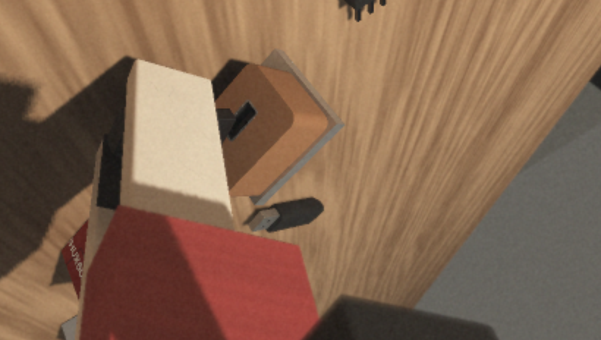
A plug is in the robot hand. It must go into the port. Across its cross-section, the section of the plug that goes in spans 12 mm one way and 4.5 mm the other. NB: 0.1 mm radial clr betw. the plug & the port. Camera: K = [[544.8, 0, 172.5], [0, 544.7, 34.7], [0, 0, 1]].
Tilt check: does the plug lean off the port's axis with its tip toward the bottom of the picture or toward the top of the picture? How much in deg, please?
Up, 5°

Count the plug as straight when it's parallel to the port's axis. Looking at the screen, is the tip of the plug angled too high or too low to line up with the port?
Too high

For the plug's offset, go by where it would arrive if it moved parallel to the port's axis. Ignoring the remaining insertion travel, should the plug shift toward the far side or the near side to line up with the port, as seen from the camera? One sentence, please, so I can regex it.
It should shift toward the near side.

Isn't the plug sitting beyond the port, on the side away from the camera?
Yes

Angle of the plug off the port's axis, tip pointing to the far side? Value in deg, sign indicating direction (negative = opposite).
-14
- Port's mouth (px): (239, 120)
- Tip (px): (225, 128)
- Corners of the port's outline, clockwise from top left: (248, 100), (256, 112), (231, 140), (223, 128)
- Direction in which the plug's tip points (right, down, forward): [0.85, 0.07, 0.51]
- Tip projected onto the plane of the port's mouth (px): (231, 128)
